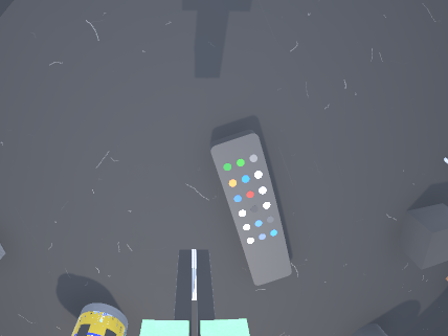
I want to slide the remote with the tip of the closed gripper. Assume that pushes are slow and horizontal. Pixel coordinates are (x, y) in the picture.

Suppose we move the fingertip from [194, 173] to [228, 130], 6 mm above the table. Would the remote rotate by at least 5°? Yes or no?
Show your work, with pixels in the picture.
In the picture, it goes mostly up.
The center of mass is at [255, 215].
The push's line passes left of the center of mass.
Pushing up, left of the center of mass, turns it clockwise.
Answer: Yes
